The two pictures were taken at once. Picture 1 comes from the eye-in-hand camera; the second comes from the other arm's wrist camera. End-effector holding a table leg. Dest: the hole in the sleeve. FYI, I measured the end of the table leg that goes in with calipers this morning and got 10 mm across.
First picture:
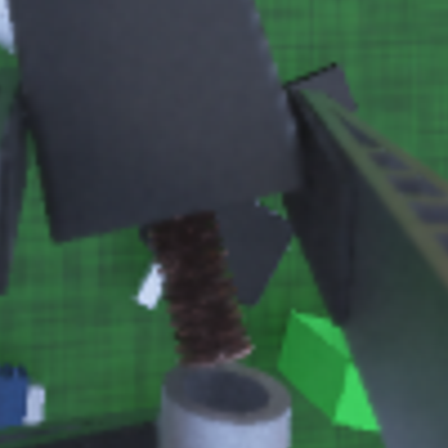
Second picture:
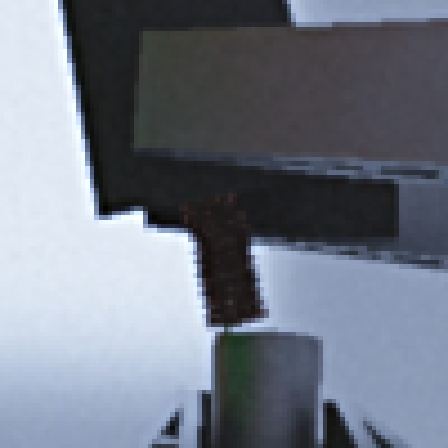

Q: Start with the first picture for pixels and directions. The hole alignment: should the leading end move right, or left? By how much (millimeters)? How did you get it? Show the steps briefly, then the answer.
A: Leading end at (216, 358), hole at (226, 390)
Gap along the axis ≈ 1.9 mm
Pushed straight in, it lands at (214, 373)
Its miss has a component of 12.3 px left
Scale that way ≈ 8.12 px/mm
Offset = 12.3 / 8.12 = 1.5 mm
Answer: Right, 1.5 mm
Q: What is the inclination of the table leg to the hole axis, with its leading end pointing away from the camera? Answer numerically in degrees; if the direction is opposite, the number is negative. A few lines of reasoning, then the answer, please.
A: If it were straight, the table leg would be seen about 65° from end-on
It's seen about 79° from end-on
Its back end leans 79 - 65 = 14° away from the camera, so its leading end points towards the camera
Answer: -14
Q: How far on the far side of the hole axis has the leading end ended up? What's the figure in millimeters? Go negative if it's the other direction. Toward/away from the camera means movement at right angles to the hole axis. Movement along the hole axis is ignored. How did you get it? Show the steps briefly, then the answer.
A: The first picture: leading end at (216, 358), hole at (226, 390)
The second picture: leading end at (237, 321), hole at (266, 338)
Let g be the gap along the axis, d the offset away from the first picture's camera, and s the offset to the right in the first picture
s ≈ -1.5 mm
In the first picture it looks 3.6 mm out along the axis: 0.9 g + 0.44 d = 3.6
In the second picture it looks -4.3 mm across the axis (right is positive): -1.0 d + 0.07 s = -4.3
Solving: g = 1.9 mm, d = 4.2 mm
Answer: 4.2
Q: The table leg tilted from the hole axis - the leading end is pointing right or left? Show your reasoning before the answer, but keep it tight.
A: Leading end at (216, 358)
30 mm back along its center line: (157, 122)
If it were straight, that would be at (231, 127)
The difference has a component of 76.7 px left
At about 7.79 px/mm, that's 76.7 / 7.79 = 9.8 mm
Its back end leans asin(9.8 / 30) = 19° that way, so its leading end points right
Answer: Right
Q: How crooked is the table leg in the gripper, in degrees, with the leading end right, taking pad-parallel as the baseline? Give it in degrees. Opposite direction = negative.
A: 17
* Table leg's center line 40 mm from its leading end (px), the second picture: (179, 52)
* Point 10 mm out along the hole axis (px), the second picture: (269, 270)
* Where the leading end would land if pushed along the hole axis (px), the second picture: (236, 335)
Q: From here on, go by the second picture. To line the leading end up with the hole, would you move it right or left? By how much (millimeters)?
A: Right, 4.3 mm
